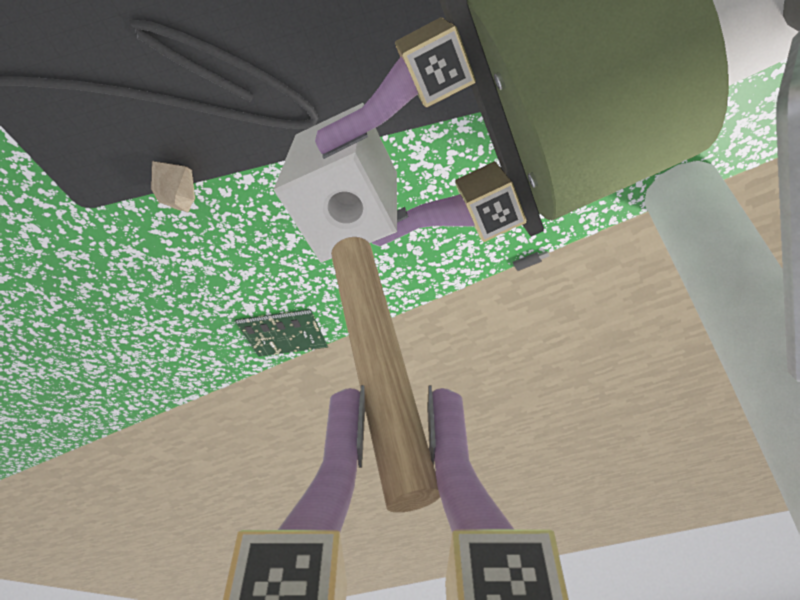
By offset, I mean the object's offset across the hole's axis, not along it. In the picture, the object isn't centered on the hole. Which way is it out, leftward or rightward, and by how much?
Rightward, 3.7 mm
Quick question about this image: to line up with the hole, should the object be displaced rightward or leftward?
It should be displaced leftward.
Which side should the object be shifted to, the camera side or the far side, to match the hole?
The far side, 2.0 mm.
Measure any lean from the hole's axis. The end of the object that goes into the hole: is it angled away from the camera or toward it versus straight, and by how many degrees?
Toward the camera, 11.2°
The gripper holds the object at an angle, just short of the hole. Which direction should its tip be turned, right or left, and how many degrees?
Right, 15.3 degrees
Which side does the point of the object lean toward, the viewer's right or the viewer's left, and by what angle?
The viewer's left, 15.3°
